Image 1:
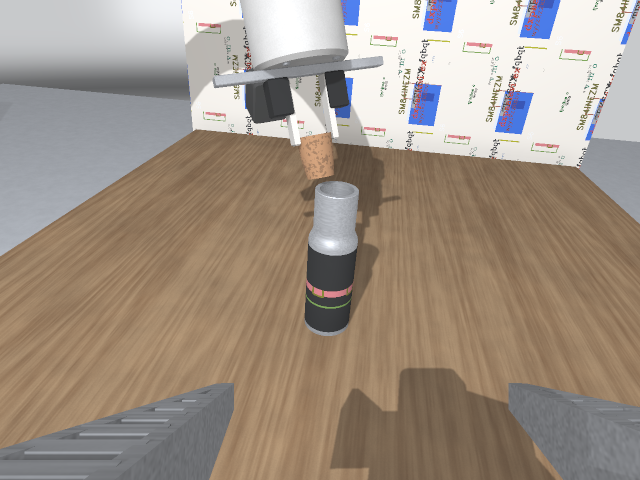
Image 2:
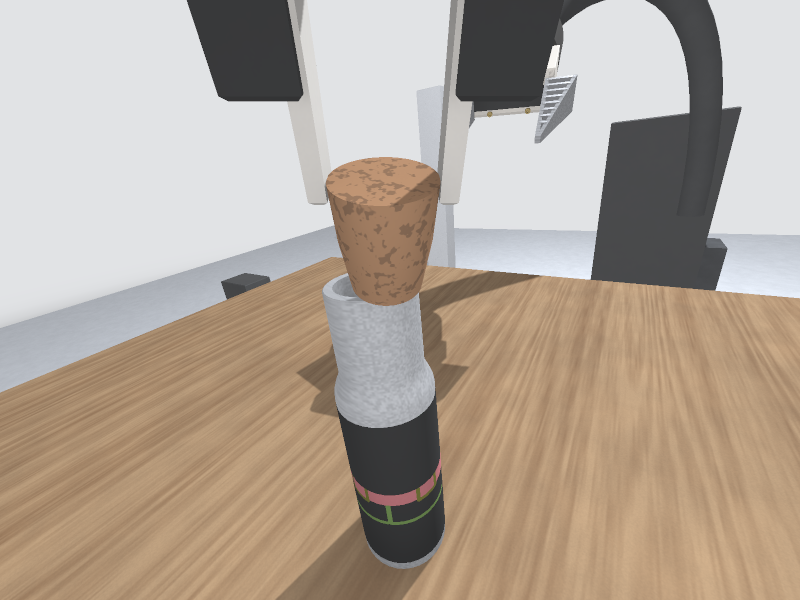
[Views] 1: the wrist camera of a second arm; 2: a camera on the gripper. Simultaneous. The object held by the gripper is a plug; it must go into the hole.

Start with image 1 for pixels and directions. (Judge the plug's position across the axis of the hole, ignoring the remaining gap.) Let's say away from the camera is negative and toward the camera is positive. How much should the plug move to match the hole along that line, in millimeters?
+9.4 mm
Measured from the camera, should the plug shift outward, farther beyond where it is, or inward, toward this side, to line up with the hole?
Inward
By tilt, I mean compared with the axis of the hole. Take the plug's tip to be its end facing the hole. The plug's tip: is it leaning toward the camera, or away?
toward
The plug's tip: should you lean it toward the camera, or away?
away
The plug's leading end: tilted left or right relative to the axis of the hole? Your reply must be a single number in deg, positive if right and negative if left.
14
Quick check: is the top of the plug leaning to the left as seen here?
Yes.
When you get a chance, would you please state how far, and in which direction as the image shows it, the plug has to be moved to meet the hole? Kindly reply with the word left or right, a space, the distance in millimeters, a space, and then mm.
right 12.0 mm
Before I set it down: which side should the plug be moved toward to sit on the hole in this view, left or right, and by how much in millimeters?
Right, 12.0 millimeters
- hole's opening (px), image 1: (337, 189)
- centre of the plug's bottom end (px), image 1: (320, 176)
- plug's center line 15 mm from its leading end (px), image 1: (317, 155)
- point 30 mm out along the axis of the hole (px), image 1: (340, 146)
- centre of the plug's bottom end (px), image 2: (387, 281)
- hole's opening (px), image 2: (369, 282)
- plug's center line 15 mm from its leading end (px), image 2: (385, 234)
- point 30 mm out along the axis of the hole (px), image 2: (355, 183)
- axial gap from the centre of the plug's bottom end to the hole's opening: 4.7 mm
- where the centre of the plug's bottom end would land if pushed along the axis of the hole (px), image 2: (388, 296)
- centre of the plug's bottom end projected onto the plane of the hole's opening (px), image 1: (320, 182)
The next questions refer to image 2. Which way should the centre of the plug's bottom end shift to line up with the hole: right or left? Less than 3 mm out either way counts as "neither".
left
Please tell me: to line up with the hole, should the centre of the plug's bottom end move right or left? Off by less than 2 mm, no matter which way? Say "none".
left
